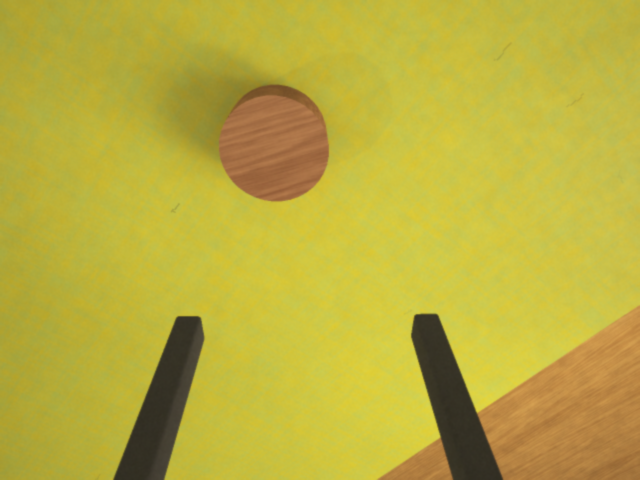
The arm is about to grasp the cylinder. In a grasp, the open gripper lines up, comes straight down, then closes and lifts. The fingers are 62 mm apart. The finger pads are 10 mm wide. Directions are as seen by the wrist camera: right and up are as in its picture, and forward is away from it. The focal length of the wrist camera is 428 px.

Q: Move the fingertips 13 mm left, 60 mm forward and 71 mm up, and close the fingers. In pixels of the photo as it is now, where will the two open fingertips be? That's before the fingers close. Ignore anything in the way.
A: (211, 136) and (354, 136)

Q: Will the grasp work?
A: Yes

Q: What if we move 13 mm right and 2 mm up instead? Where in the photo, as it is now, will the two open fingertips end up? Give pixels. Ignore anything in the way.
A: (248, 321) and (457, 319)

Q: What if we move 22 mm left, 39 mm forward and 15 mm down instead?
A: (174, 347) and (335, 345)

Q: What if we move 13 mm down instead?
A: (203, 371) and (412, 368)

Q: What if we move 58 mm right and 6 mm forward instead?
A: (395, 324) and (592, 322)
